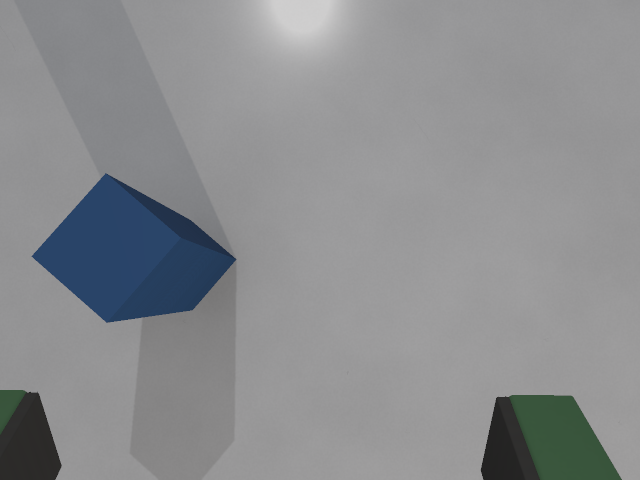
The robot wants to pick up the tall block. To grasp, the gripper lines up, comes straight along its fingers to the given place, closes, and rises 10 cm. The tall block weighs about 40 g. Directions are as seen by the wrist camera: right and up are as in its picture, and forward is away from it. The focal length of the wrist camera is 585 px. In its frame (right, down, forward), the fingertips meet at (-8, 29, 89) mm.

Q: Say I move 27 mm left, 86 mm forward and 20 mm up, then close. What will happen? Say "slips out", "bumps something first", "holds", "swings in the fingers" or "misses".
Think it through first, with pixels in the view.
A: Open fingertips: (92, 269) and (314, 271)
Their height above the table: 36 mm
Way in: clear.
The fingers overlap it by 33 mm from their tips.
Width at the pads: 31 mm
Once gripped, the pads press on it about 5° from head-on.
Weight: about 40 g
Center of mass: (159, 258)
The pads can hold that.
Answer: holds
